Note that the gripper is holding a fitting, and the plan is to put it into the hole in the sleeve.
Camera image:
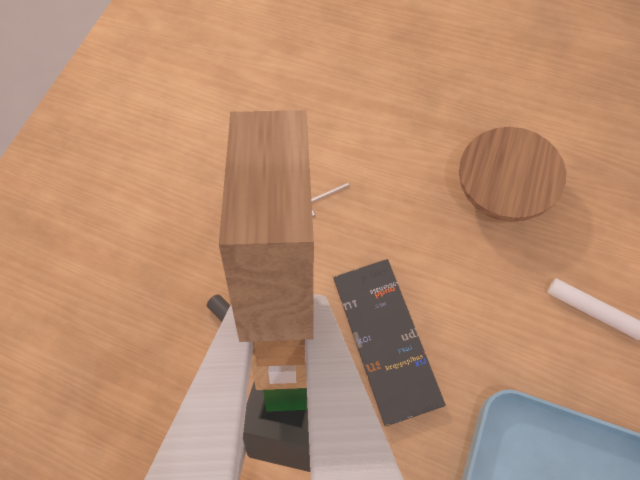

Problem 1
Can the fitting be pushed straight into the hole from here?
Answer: Not yet. Twist the fitting 16 deg clockwise, as seen from its tail end. Then push it straight in.
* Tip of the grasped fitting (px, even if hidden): (286, 392)
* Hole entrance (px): (286, 402)
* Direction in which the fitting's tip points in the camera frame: [-0.01, 0.63, 0.77]
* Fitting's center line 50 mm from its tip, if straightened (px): (278, 304)
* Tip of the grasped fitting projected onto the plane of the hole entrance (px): (287, 402)
